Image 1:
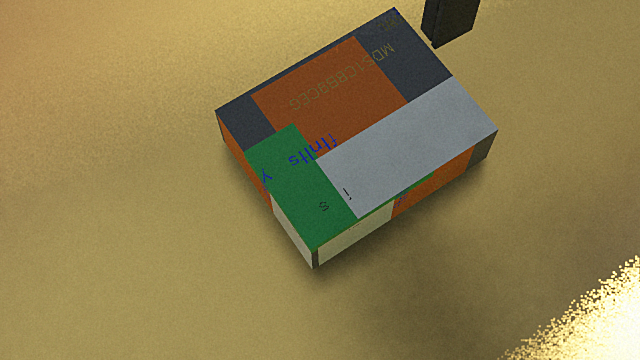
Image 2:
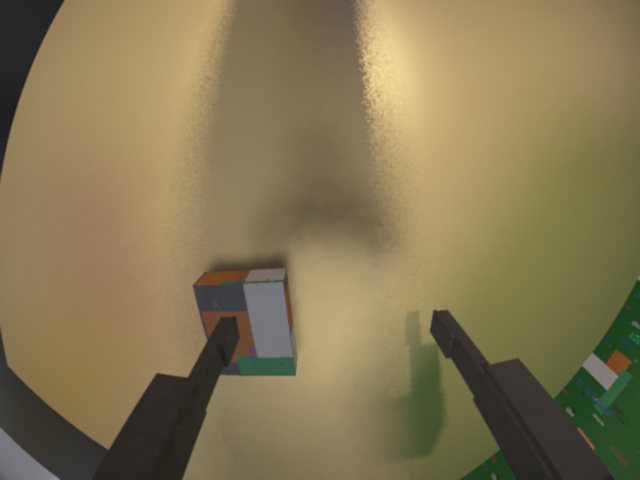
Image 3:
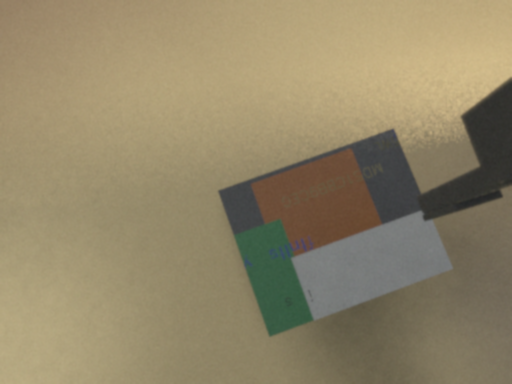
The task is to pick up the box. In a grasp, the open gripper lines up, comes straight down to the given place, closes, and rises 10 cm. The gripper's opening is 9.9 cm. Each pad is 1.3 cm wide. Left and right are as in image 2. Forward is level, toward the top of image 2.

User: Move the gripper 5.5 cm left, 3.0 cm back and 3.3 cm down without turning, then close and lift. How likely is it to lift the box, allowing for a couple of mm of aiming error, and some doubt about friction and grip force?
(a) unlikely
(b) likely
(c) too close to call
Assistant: c
